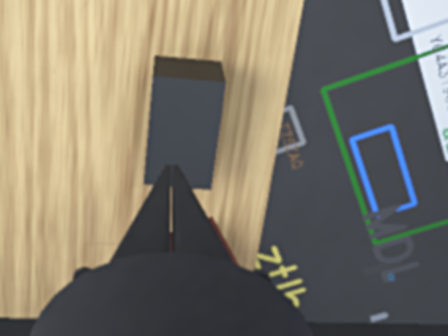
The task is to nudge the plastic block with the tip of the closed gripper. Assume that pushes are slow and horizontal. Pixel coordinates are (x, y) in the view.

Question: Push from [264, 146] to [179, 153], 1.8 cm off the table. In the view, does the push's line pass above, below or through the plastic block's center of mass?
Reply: Below it

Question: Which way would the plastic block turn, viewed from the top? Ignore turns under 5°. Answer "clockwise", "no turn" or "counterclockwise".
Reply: clockwise
